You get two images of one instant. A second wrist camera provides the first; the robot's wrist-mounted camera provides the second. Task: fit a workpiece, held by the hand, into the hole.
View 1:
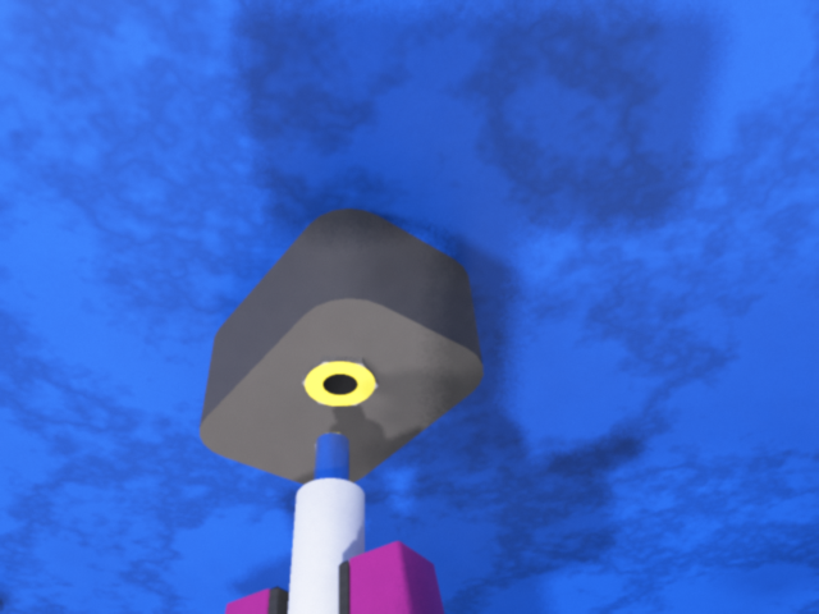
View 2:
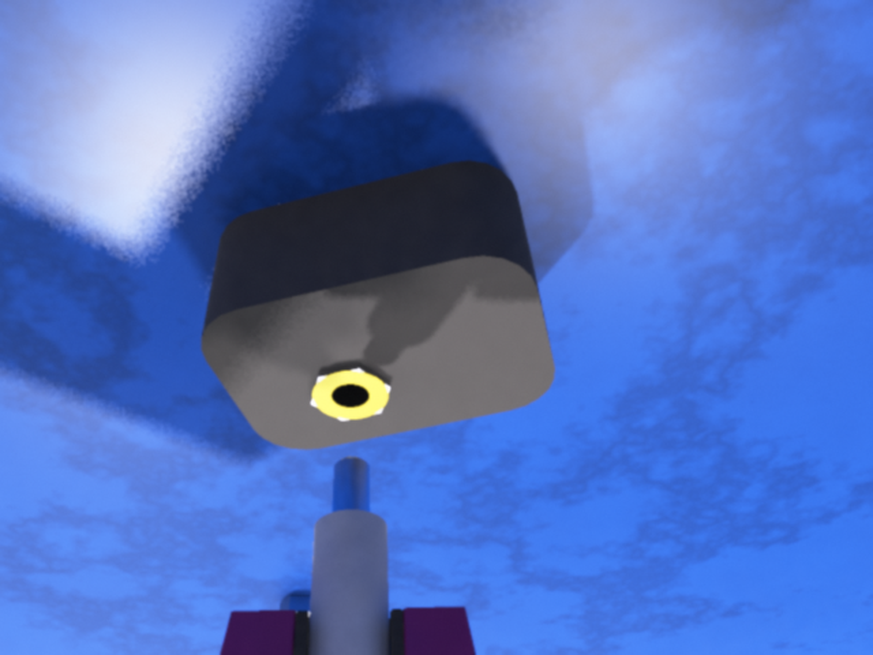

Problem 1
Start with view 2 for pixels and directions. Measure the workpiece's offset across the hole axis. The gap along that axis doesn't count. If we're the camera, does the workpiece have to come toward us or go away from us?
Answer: toward us
